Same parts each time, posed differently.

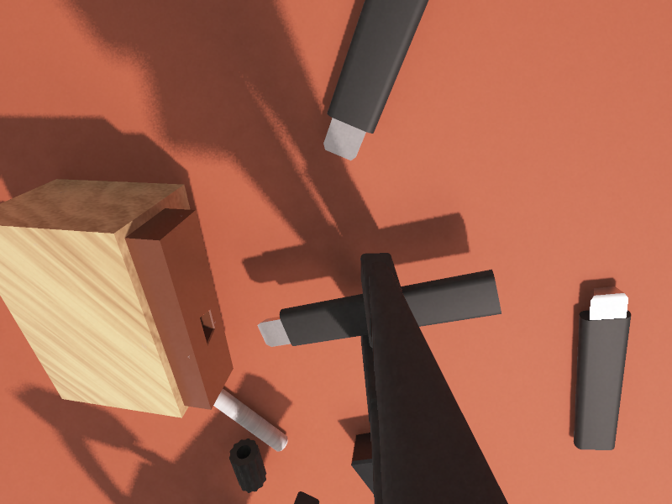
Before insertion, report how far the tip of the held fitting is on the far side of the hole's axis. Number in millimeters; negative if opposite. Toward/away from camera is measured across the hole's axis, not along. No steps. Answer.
4
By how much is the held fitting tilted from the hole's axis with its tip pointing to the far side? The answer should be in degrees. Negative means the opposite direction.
11
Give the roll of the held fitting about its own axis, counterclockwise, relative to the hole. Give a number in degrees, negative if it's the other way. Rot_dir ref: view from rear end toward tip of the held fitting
-6
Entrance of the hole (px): x=208, y=325

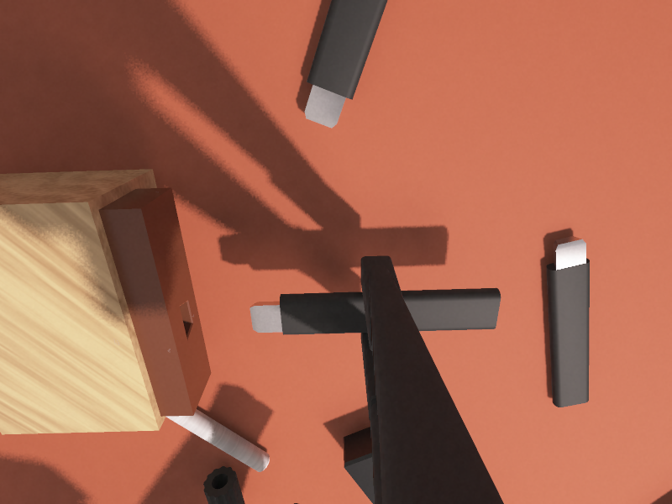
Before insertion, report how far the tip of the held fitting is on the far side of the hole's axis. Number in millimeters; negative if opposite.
0
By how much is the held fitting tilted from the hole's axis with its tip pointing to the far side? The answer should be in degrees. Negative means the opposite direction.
0
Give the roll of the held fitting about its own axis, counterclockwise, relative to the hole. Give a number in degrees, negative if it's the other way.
0
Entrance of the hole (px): x=187, y=317
